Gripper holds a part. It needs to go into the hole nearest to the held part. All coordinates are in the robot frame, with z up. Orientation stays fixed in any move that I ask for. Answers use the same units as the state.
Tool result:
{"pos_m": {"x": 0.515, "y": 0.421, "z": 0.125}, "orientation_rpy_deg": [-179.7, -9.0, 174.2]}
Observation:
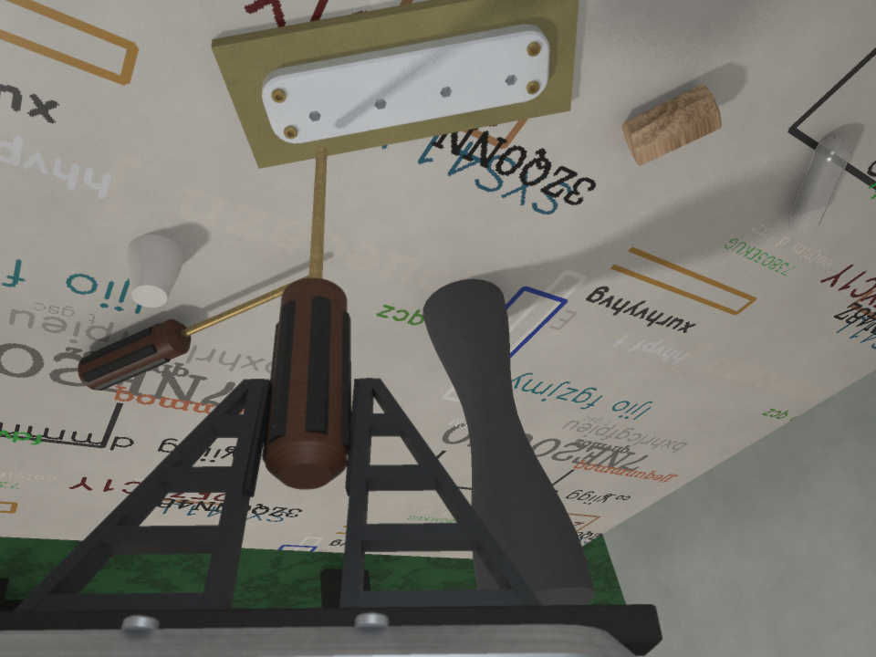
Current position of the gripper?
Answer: {"x": 0.515, "y": 0.421, "z": 0.125}
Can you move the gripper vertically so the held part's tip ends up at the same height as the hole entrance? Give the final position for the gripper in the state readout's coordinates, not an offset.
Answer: {"x": 0.515, "y": 0.421, "z": 0.117}
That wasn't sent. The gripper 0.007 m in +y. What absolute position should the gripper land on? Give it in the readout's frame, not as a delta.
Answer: {"x": 0.515, "y": 0.428, "z": 0.125}
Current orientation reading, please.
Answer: [-179.7, -9.0, 174.2]
